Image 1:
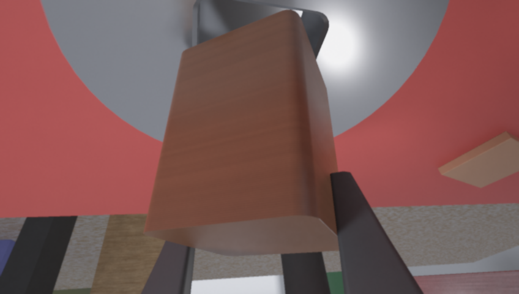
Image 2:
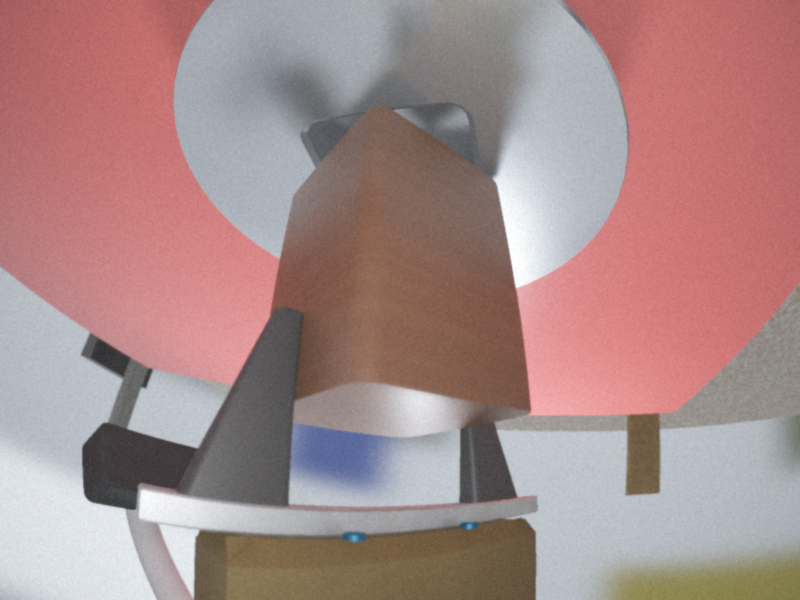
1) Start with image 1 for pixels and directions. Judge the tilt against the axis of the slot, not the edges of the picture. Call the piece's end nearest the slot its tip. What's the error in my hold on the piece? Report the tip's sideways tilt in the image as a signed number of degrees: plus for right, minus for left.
6°
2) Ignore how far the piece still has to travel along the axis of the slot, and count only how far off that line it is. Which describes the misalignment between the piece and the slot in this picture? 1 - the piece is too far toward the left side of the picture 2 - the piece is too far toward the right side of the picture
2
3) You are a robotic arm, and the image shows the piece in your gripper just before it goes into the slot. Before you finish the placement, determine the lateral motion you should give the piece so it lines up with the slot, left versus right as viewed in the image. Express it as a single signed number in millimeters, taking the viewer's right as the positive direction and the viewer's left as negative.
-1.5 mm
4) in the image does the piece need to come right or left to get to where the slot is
left
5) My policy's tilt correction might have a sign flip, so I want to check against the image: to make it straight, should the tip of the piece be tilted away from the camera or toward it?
The tip should be tilted away from the camera.
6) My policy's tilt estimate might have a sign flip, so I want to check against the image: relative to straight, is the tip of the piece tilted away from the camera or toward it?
The tip is tilted toward the camera.
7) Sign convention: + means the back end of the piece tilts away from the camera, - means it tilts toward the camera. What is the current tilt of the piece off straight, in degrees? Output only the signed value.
+7
